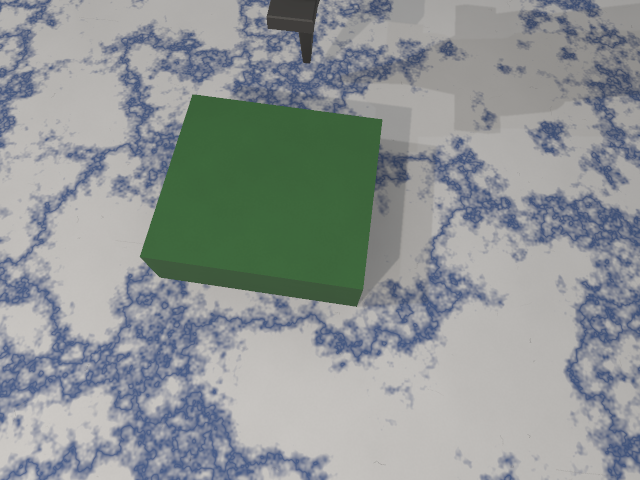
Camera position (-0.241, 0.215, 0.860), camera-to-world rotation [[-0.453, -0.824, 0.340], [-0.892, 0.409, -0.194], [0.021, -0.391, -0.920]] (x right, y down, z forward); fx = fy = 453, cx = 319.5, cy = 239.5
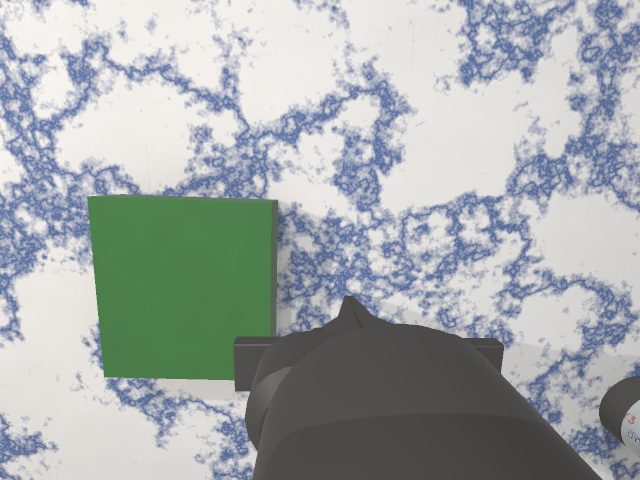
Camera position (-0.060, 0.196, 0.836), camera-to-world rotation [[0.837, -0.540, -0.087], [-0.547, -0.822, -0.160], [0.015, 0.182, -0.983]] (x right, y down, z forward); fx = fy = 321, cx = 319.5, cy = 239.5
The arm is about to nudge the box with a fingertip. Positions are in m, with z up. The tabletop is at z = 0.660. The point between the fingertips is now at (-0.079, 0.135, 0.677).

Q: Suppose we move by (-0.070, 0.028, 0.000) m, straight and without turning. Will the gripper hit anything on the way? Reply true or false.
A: true

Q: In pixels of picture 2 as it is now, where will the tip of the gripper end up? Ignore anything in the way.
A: (208, 326)
